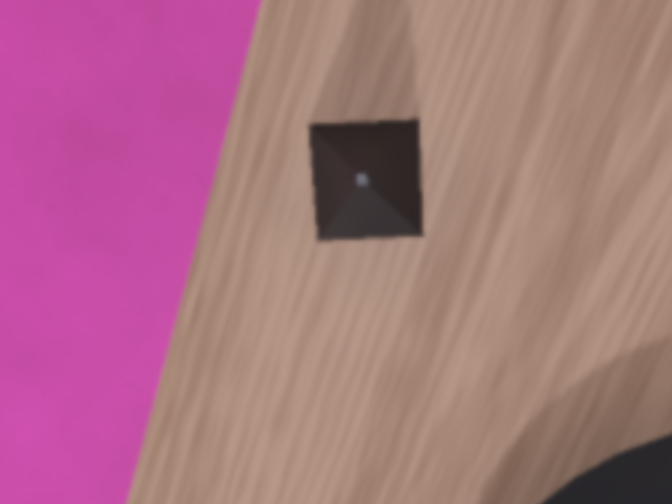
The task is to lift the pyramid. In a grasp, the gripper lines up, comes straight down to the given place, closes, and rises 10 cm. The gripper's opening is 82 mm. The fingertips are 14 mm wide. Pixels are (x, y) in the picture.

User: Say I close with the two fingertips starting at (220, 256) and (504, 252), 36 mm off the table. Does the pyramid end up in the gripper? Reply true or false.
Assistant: false
